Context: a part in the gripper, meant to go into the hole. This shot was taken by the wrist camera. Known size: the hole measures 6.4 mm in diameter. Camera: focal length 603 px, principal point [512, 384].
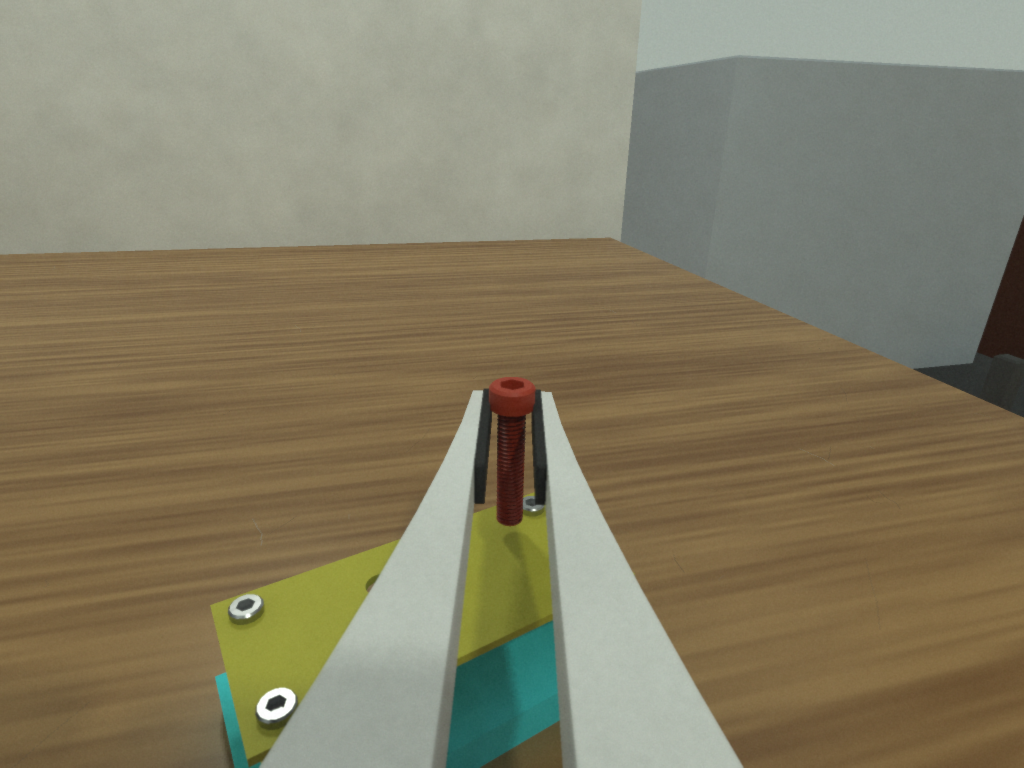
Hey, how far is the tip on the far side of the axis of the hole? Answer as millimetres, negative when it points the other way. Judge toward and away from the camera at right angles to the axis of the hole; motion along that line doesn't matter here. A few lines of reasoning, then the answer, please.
Tip at [509, 518], hole at [382, 584]
Gap along the axis ≈ 3.7 mm
Pushed straight in, it lands at [509, 532]
Its miss has a component of 44.4 px away from the camera
Scale that way ≈ 3.12 px/mm
Offset = 44.4 / 3.12 = 14.2 mm
Answer: 14.2
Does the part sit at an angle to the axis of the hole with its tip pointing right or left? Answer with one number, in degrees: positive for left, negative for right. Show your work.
Tip at [509, 518]
30 mm back along its center line: [512, 395]
If it were straight, that would be at [512, 395]
The difference has a component of 0.0 px left
At about 4.93 px/mm, that's 0.0 / 4.93 = 0.0 mm
Its rear end leans asin(0.0 / 30) = 0° that way
Answer: 0
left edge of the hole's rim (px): [365, 585]
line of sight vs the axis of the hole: 49°
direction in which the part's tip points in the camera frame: [-0.02, 0.92, 0.40]
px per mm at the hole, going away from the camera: 3.6
